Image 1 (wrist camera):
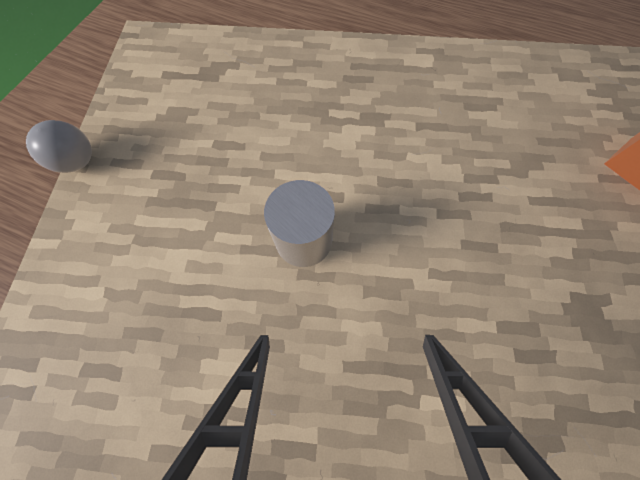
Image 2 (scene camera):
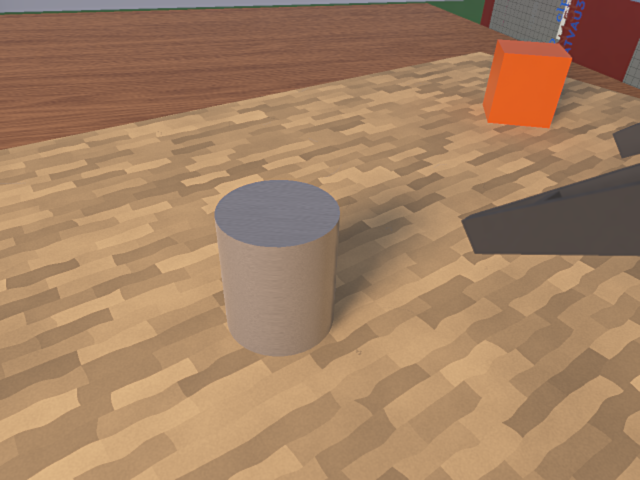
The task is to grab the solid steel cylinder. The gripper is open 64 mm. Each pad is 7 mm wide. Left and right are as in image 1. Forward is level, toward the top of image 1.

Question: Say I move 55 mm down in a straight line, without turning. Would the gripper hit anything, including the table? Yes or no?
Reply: No
